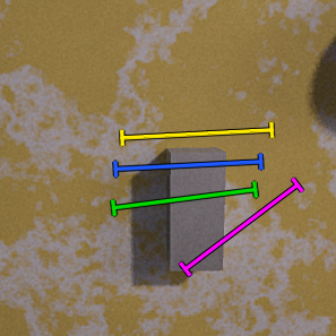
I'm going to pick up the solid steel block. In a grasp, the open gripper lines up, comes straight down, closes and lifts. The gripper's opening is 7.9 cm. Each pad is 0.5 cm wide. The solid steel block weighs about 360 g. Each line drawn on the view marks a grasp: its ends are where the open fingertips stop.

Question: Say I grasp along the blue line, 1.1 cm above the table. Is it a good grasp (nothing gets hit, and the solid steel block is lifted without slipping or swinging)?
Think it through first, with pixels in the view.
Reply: Open fingertips: [115, 169] and [260, 161]
Way in: clear.
The fingers overlap it by 1.5 cm from their tips.
Width at the pads: 2.7 cm
Once gripped, the pads press on it head-on.
Weight: about 360 g
Center of mass: [194, 207], 2.3 cm horizontally from the middle of where it's gripped
The pads can hold that.
Answer: Yes.
